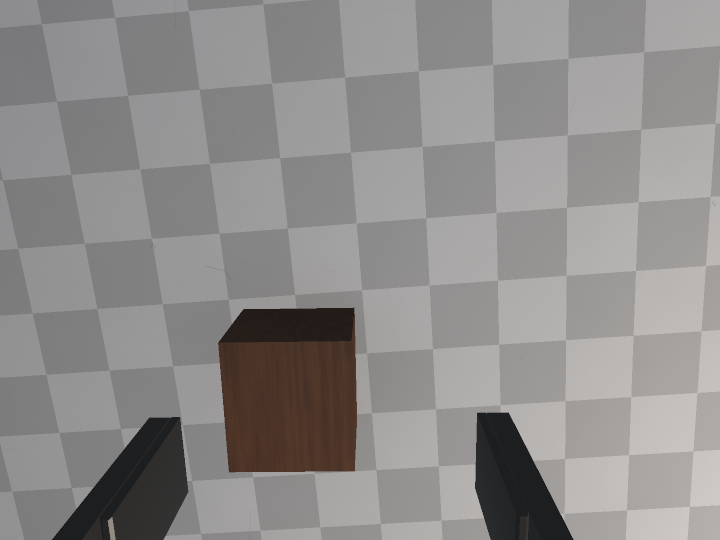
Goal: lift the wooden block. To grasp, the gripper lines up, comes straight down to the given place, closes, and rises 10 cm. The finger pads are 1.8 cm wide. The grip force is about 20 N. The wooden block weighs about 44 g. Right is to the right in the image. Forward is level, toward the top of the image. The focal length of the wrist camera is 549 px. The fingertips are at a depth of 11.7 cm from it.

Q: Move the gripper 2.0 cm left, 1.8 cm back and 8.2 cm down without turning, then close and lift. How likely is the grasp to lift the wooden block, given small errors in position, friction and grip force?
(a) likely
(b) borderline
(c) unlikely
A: a
